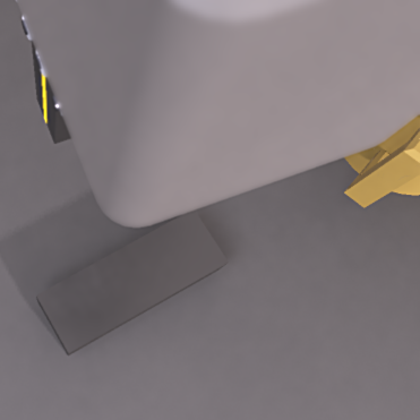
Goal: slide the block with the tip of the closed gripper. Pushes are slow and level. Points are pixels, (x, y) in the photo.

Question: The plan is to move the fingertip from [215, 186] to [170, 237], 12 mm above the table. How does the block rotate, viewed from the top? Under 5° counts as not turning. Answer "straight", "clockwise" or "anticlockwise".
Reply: straight
